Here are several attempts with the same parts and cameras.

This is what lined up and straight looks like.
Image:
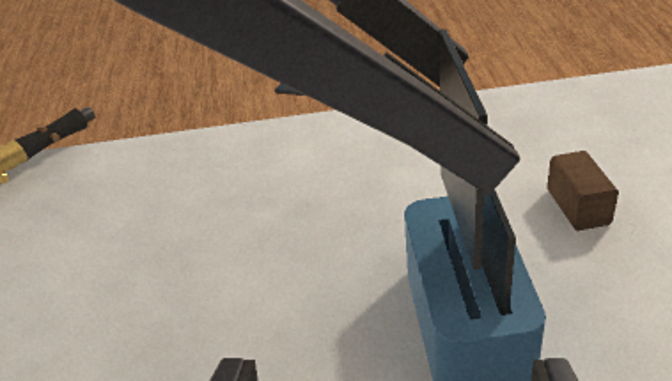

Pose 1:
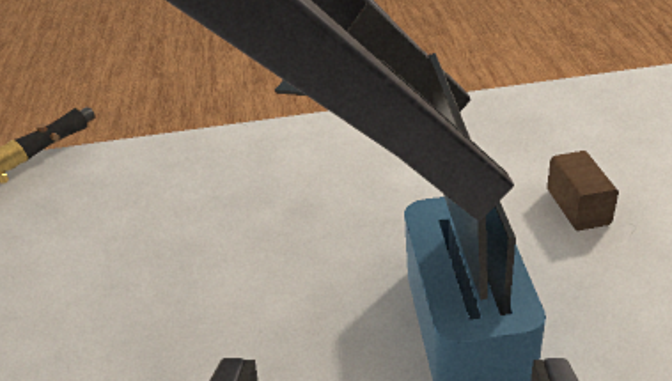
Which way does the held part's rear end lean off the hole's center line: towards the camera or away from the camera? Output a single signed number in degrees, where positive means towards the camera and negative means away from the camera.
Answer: 9

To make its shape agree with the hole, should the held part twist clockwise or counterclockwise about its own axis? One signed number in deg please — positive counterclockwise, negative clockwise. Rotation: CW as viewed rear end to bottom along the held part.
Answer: -2

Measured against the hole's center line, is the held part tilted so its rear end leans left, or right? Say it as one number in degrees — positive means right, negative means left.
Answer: -3

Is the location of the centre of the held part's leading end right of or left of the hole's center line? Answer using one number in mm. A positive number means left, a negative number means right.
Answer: -1.0

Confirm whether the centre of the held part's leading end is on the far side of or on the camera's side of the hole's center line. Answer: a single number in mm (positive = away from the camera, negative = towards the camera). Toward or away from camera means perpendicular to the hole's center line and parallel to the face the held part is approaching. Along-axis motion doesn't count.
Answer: -3.9

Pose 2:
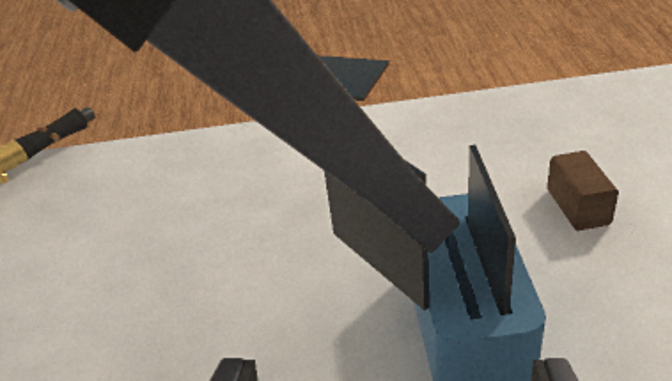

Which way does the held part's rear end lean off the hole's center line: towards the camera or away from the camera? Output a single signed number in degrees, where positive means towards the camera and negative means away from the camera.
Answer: 0

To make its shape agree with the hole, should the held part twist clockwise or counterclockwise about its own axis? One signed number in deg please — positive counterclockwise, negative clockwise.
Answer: -28

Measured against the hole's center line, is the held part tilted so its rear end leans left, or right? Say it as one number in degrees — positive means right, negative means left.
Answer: 0

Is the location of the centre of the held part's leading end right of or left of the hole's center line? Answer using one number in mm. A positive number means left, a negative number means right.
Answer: 24.6

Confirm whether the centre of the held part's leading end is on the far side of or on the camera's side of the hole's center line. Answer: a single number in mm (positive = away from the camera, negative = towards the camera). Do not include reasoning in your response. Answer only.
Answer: -2.5

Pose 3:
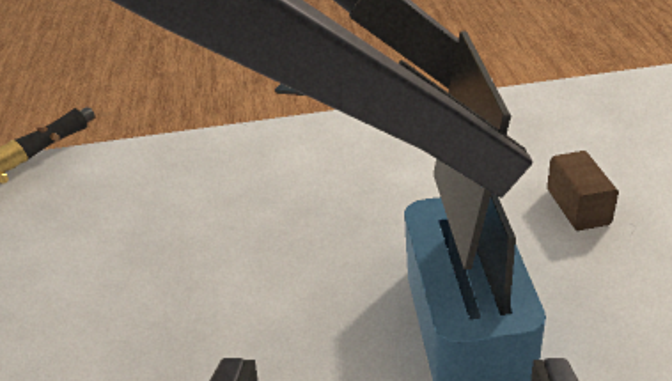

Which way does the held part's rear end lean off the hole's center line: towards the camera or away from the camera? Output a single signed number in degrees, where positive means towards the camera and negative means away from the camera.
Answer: -2

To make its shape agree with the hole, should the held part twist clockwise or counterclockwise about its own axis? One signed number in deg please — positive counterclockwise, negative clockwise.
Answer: 0

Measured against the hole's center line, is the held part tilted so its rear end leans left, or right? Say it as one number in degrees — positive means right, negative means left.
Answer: 11

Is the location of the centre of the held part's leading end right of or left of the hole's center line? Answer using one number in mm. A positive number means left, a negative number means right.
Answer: 2.4

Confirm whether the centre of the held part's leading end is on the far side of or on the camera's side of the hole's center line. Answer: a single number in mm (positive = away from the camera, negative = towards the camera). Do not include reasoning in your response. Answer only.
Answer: 0.9

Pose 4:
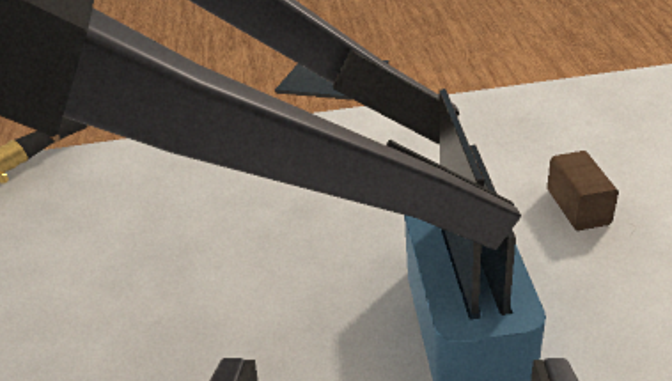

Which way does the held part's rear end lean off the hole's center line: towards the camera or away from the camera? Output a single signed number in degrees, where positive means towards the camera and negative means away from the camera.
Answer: 0

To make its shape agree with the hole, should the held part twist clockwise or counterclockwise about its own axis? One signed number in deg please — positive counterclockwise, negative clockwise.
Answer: 0

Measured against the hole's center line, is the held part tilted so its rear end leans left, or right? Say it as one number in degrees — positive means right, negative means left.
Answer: 0

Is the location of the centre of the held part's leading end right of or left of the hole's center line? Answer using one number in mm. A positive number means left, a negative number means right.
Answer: 0.2

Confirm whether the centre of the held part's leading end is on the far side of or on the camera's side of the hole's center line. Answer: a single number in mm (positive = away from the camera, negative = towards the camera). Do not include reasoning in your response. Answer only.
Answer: -0.3

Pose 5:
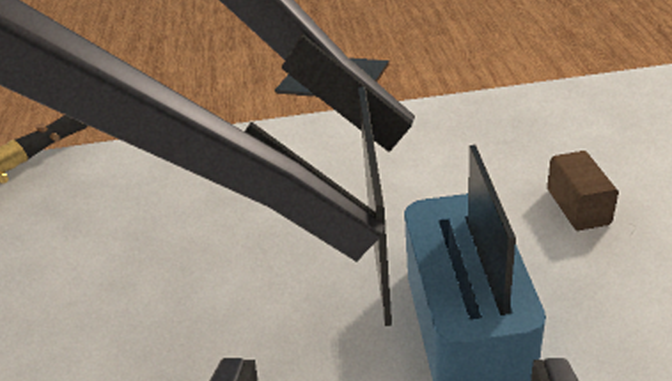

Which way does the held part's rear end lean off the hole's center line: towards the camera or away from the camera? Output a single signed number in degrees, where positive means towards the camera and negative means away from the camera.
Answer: 7

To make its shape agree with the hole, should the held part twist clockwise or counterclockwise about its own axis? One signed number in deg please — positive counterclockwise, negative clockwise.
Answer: 2

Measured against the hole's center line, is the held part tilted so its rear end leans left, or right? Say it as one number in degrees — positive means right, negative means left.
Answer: 1

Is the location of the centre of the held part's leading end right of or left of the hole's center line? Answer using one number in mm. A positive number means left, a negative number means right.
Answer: 24.1

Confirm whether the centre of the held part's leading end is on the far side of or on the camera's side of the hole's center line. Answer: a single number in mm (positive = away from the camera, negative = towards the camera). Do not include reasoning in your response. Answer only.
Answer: -3.9

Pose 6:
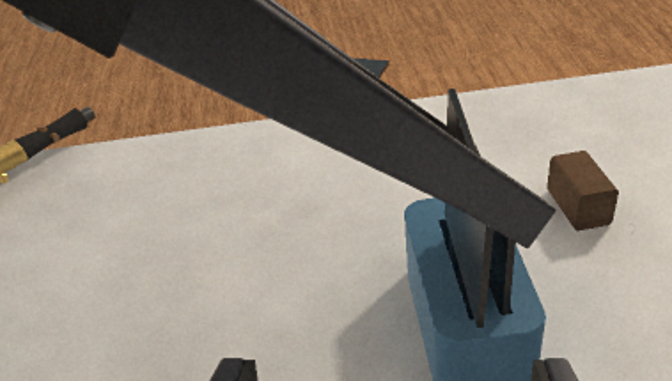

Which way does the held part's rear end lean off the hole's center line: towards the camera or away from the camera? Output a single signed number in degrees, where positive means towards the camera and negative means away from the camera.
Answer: 6

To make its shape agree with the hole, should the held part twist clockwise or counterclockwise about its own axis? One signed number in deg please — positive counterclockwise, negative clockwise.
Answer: 0

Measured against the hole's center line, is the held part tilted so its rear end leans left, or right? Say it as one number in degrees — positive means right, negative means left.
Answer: 2

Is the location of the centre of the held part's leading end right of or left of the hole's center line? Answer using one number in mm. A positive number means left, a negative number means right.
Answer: -1.3

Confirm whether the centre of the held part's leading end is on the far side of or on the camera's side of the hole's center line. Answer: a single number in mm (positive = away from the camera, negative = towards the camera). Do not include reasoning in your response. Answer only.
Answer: -5.7
